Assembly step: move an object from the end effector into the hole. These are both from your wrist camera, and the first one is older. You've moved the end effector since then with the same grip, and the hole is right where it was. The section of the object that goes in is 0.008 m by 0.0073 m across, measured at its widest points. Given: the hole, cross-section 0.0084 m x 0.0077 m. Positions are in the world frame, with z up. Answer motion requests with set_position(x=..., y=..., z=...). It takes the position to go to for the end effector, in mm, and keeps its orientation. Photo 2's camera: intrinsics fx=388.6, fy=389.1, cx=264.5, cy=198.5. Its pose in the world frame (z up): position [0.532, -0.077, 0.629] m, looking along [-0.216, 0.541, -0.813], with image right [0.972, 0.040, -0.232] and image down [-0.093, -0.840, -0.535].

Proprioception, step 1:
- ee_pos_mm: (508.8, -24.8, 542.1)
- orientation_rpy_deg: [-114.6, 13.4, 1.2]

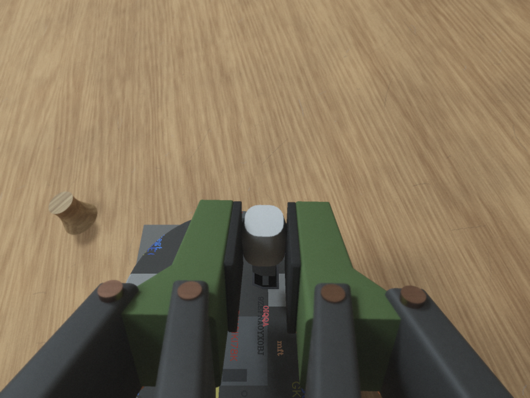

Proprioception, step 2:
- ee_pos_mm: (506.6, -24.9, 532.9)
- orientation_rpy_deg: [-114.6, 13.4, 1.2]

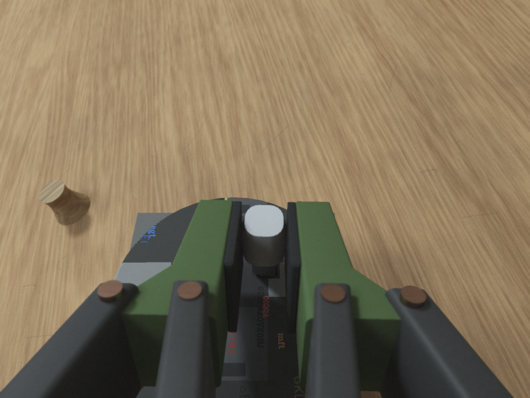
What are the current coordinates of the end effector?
(506.6, -24.9, 532.9)

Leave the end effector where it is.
set_position(x=506.6, y=-24.9, z=532.9)
